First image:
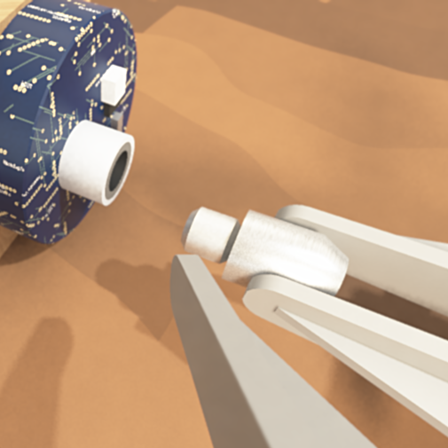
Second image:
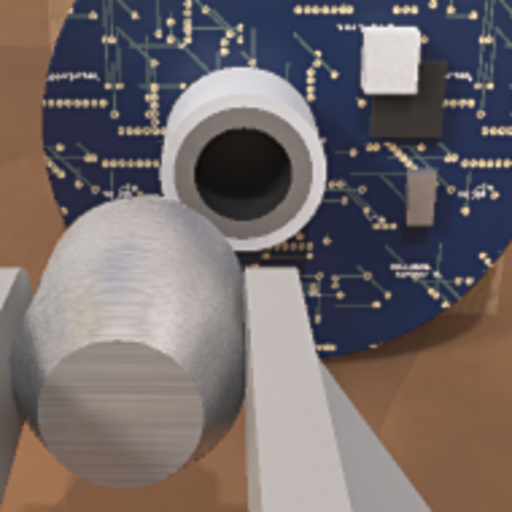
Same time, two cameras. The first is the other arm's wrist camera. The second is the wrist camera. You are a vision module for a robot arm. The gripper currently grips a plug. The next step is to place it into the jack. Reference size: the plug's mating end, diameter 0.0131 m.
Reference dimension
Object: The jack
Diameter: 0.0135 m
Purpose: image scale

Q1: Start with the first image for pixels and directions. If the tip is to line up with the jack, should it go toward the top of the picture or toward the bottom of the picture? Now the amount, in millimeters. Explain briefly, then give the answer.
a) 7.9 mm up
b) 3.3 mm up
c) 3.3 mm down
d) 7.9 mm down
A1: Tip at (187, 226), jack at (118, 171)
Gap along the axis ≈ 26.9 mm
Pushed straight in, it lands at (102, 193)
Its miss has a component of 26.2 px toward the bottom of the picture
Scale that way ≈ 3.32 px/mm
Offset = 26.2 / 3.32 = 7.9 mm
Answer: a
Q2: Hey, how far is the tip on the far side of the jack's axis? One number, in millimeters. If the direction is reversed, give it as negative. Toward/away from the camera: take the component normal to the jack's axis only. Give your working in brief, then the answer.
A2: The first image: tip at (187, 226), jack at (118, 171)
The second image: tip at (153, 246), jack at (243, 174)
Let g be the gap along the axis, d the offset away from the first image's camera, and s the offset downward in the first image
s ≈ 7.9 mm
In the first image it looks 23.8 mm out along the axis: 0.96 g + 0.27 d - 0.01 s = 23.8
In the second image it looks 7.3 mm out along the axis: 0.32 g + 0.78 d + 0.54 s = 7.3
Solving: g = 26.9 mm, d = -7.1 mm
Answer: -7.1
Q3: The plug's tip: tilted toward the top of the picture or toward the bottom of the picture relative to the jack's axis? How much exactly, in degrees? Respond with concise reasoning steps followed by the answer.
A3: Tip at (187, 226)
30 mm back along its center line: (295, 266)
If it were straight, that would be at (293, 269)
The difference has a component of 3.4 px toward the top of the picture
At about 3.85 px/mm, that's 3.4 / 3.85 = 0.9 mm
Its tail end leans asin(0.9 / 30) = 2° that way, so its tip points toward the bottom of the picture
Answer: Down, 2°
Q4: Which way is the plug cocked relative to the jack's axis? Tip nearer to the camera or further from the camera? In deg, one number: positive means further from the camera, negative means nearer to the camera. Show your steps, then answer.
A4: If it were straight, the plug would be seen about 85° from end-on
It's seen about 82° from end-on
Its tail end leans 85 - 82 = 3° nearer to the camera, so its tip points further from the camera
Answer: +3
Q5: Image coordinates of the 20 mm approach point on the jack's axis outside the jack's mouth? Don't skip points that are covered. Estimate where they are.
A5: (178, 193)
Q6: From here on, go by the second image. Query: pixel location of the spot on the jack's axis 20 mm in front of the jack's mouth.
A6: (247, 229)
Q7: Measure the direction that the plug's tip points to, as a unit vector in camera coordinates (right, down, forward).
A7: [0.01, -0.35, 0.94]
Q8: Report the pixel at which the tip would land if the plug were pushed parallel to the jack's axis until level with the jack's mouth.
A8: (164, 169)
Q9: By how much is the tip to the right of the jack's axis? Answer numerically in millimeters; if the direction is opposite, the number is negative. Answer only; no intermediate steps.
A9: -10.8
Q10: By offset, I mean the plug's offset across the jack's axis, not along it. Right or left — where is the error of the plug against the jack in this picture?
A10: Left
